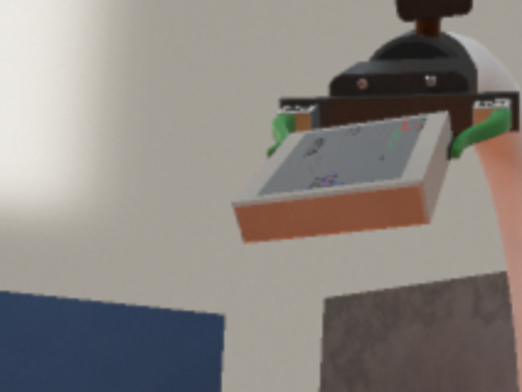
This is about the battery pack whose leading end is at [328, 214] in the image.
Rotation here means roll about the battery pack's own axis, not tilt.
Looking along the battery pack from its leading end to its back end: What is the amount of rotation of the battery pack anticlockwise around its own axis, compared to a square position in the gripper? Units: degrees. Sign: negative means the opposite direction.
7
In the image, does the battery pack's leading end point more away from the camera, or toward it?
toward
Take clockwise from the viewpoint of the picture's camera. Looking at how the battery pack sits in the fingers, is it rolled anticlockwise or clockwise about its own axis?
anticlockwise
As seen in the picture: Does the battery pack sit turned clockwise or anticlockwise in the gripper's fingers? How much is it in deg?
7 degrees anticlockwise
